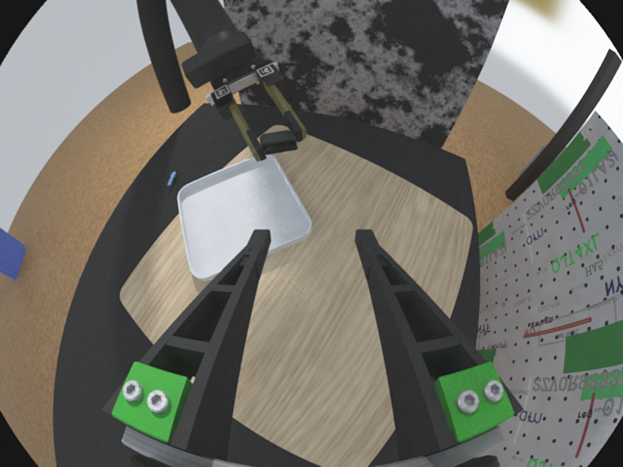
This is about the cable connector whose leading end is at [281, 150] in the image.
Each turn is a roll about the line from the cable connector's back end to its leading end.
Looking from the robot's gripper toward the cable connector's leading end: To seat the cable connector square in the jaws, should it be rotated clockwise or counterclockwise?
Clockwise
